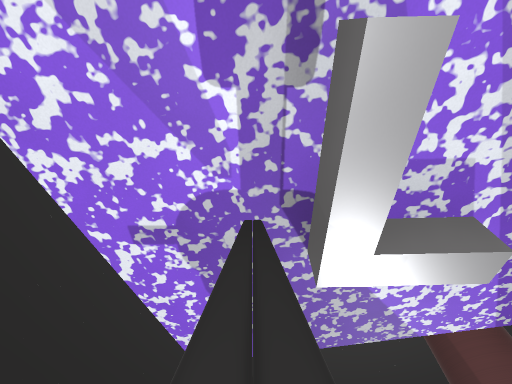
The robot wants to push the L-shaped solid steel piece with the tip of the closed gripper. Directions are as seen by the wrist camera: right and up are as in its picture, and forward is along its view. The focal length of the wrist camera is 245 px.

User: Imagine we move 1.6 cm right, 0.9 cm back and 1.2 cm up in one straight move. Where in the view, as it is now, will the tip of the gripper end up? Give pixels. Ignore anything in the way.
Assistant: (294, 202)

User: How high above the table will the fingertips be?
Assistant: 1.6 cm

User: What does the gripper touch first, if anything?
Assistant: Nothing
